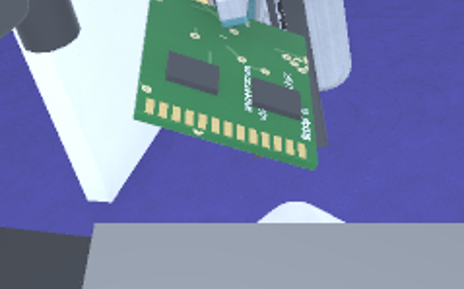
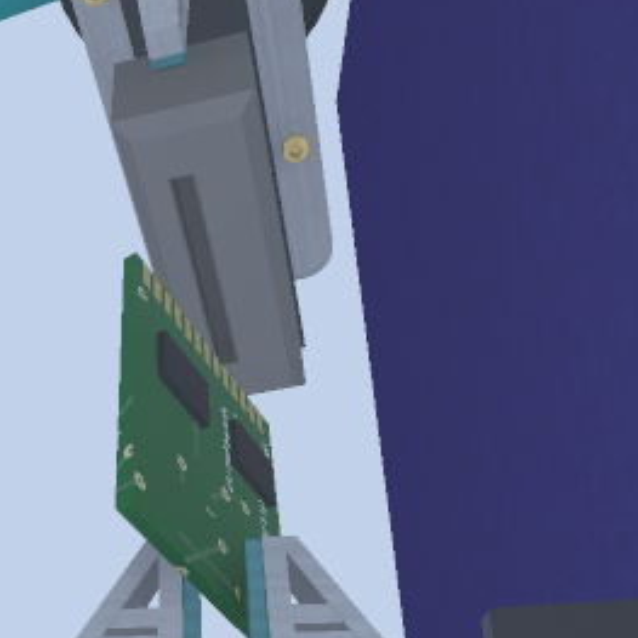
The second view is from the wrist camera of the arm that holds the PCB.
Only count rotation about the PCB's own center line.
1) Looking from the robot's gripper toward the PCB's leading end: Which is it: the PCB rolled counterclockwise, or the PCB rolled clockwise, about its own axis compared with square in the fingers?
counterclockwise
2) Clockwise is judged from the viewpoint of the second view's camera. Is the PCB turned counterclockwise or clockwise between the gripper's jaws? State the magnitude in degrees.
32 deg counterclockwise
